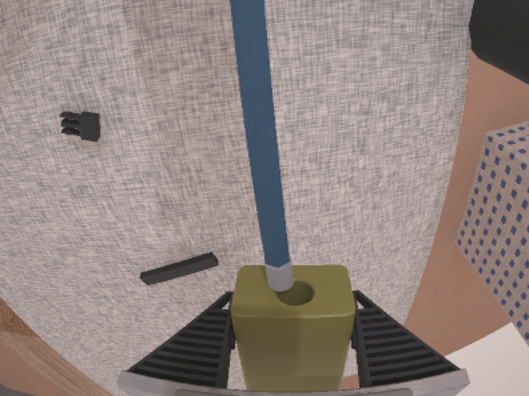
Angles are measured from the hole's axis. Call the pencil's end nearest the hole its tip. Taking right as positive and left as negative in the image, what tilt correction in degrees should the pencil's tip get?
-4°
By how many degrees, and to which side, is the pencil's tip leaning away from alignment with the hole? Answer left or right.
4 degrees, right
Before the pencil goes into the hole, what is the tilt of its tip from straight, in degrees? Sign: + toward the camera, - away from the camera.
-5°
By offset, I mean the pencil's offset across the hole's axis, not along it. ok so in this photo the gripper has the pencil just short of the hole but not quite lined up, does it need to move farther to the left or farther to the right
farther to the right
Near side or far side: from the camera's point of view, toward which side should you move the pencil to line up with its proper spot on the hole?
Near side
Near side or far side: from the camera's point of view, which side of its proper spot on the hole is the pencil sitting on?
Far side
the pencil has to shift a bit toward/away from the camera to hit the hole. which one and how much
toward, 3 mm
